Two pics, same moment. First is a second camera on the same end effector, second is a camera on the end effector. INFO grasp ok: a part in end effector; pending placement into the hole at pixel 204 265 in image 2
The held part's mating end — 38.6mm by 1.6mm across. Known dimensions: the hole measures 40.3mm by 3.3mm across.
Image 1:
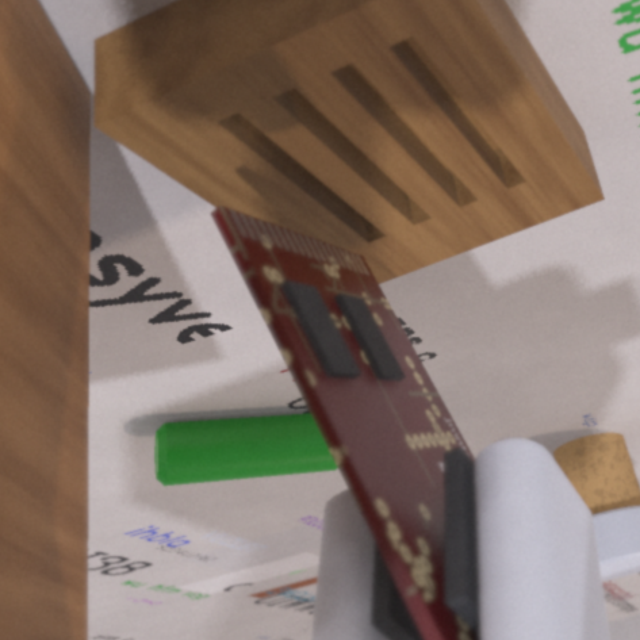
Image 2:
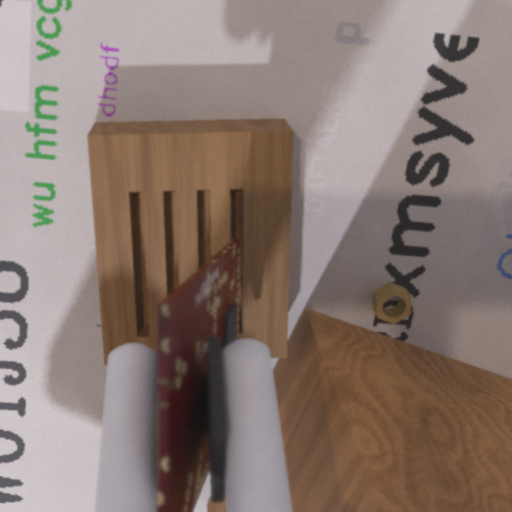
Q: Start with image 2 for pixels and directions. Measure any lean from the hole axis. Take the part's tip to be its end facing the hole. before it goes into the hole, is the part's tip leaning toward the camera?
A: no
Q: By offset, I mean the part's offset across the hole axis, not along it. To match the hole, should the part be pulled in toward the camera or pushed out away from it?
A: Pulled in
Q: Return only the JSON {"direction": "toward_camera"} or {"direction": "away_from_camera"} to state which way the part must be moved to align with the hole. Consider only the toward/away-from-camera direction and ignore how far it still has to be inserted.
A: {"direction": "toward_camera"}
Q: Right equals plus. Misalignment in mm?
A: 6.0 mm
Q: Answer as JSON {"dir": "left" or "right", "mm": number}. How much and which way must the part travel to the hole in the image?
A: {"dir": "left", "mm": 6.0}
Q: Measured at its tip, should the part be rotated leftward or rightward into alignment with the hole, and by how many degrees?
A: Leftward, 12°
